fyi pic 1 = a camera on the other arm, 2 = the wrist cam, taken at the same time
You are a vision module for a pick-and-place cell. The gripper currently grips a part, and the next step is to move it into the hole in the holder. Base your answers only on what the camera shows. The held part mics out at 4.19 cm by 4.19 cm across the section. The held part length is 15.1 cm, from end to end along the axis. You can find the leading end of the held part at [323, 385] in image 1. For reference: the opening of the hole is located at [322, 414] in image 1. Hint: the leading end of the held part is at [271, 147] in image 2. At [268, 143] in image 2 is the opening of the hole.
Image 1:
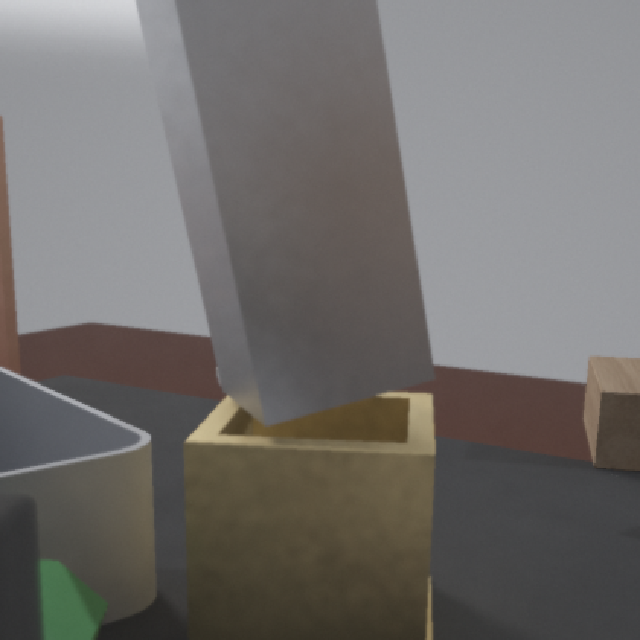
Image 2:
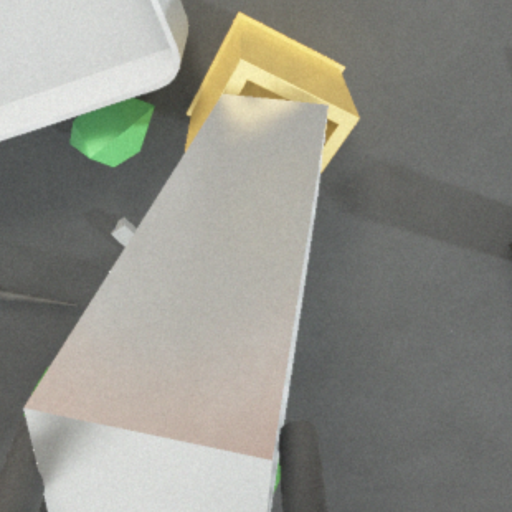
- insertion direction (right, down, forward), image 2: [0.01, -0.54, 0.84]
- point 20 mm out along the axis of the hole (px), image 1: [323, 334]
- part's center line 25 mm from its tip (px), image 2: [261, 176]
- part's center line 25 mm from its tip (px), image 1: [304, 286]
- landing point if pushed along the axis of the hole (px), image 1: [322, 412]
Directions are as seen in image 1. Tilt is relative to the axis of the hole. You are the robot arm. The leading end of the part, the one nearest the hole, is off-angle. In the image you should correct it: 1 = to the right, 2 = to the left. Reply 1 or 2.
2
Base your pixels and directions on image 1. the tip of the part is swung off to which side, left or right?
right
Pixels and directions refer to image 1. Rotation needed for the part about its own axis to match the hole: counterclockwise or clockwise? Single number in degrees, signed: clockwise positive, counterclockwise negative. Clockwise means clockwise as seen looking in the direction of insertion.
26
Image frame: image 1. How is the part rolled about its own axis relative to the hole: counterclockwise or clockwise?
counterclockwise
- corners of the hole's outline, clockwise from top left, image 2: [247, 79], [339, 124], [287, 200], [200, 162]
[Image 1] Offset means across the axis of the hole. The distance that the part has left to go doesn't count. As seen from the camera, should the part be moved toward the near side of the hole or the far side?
near
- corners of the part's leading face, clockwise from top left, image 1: [223, 391], [368, 353], [435, 379], [265, 426]
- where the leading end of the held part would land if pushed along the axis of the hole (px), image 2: [270, 139]
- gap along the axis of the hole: 6.8 mm
